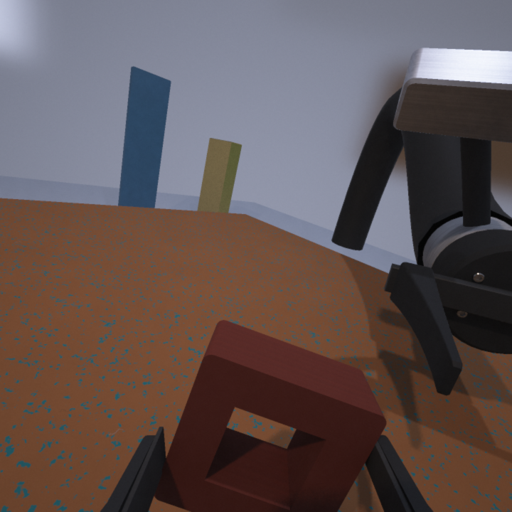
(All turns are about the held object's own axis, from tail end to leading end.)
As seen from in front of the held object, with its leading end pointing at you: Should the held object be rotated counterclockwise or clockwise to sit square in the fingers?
Clockwise

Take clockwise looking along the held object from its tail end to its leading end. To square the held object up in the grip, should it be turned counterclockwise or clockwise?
Counterclockwise

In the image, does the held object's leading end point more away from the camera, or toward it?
Away
